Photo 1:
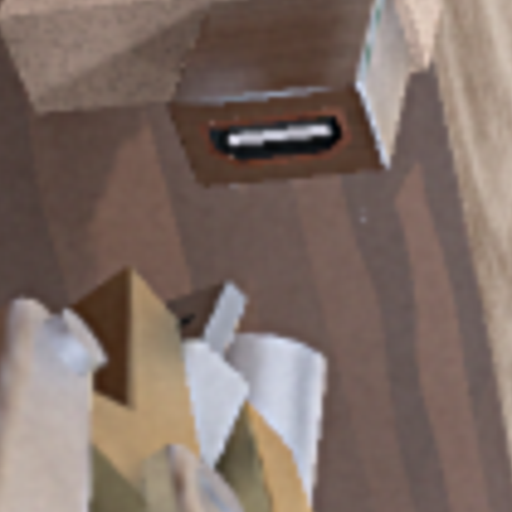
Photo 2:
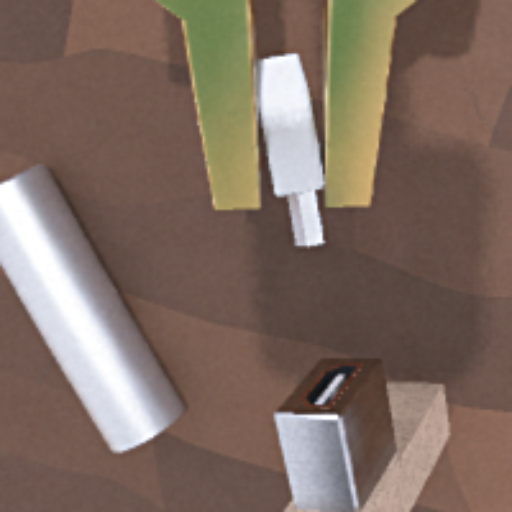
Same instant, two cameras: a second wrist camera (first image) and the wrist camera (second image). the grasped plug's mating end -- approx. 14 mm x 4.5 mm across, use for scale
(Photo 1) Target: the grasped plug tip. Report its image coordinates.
(192, 309)
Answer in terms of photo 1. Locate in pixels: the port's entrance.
(277, 139)
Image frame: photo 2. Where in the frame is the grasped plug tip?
(310, 240)
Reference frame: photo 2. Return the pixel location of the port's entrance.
(329, 384)
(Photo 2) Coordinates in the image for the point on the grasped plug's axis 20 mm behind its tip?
(289, 122)
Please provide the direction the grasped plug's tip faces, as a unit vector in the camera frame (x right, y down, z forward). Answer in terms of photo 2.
[0.17, 0.96, 0.23]
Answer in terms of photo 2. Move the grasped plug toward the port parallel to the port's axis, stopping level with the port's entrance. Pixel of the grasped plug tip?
(336, 376)
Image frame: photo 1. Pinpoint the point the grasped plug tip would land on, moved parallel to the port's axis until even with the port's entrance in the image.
(248, 143)
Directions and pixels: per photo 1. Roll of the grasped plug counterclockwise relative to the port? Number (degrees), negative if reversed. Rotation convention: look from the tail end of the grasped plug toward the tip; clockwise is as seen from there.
24
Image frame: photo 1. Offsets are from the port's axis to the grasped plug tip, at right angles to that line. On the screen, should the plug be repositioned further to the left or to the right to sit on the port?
It should be repositioned further to the right.
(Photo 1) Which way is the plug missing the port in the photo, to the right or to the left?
It's missing it to the left.
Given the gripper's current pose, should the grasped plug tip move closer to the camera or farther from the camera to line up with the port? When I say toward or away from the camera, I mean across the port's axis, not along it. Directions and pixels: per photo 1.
closer
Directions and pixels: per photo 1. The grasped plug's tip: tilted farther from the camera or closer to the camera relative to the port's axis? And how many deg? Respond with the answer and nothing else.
6° closer
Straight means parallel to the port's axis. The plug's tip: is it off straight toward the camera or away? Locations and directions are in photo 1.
Toward, by 6°.
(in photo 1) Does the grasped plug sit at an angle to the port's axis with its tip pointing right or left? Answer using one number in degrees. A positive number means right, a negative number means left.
5
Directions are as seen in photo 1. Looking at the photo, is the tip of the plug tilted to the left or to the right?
To the right.
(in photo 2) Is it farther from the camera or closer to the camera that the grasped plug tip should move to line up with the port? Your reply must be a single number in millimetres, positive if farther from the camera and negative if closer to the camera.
-3.0
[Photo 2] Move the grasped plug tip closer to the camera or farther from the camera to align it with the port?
closer
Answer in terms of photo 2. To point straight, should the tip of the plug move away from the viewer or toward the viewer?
away
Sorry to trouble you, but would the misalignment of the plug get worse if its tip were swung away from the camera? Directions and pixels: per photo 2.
No
